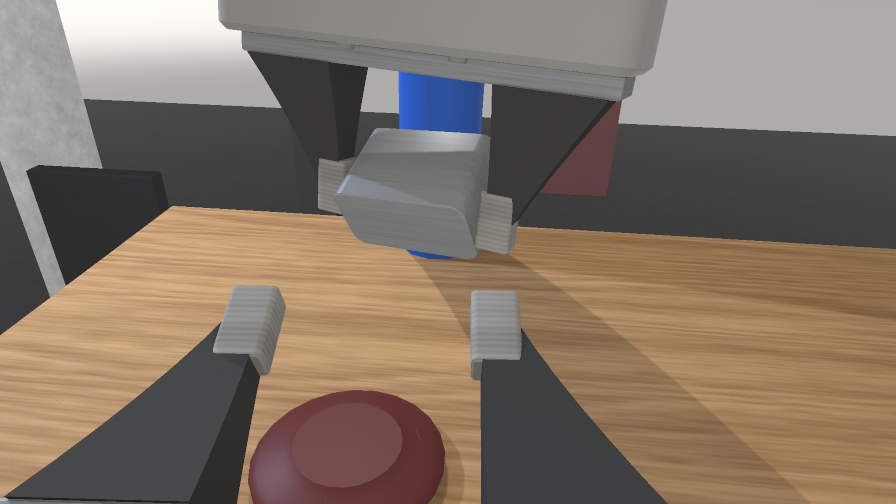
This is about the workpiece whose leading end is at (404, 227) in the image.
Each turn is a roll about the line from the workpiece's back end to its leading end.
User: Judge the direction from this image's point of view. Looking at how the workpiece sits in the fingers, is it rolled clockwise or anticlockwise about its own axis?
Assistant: Anticlockwise
